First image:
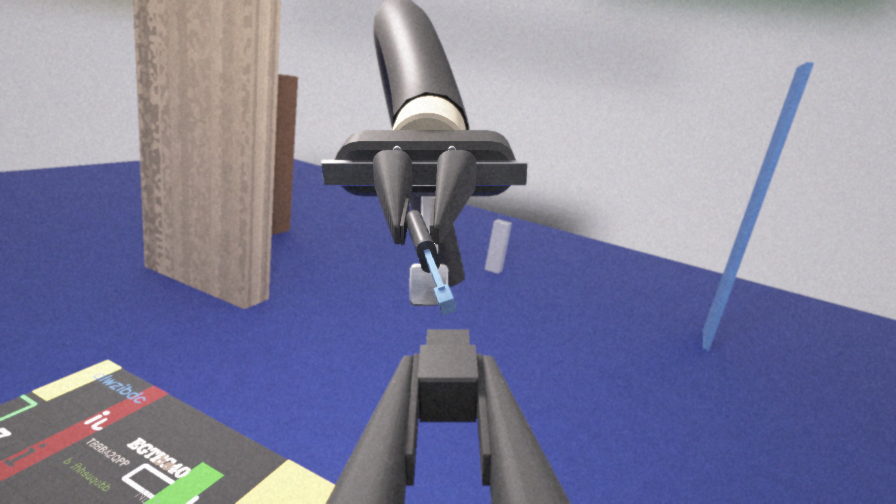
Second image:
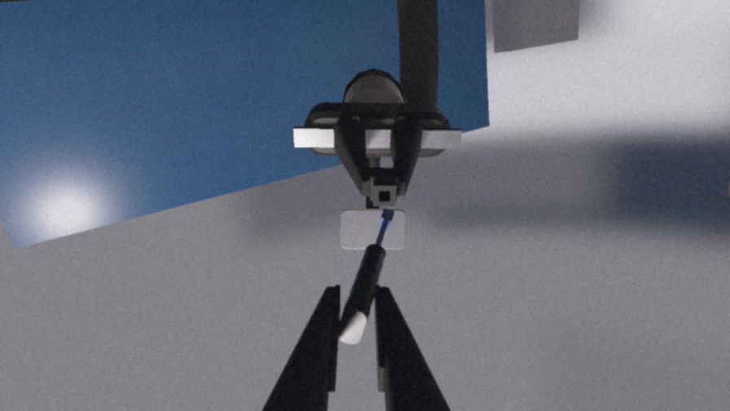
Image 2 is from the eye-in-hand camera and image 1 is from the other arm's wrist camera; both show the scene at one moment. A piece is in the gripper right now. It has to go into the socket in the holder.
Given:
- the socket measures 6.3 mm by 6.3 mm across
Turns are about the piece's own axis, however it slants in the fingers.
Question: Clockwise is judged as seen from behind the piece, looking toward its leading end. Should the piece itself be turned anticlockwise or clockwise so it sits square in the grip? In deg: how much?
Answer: anticlockwise, 14 degrees
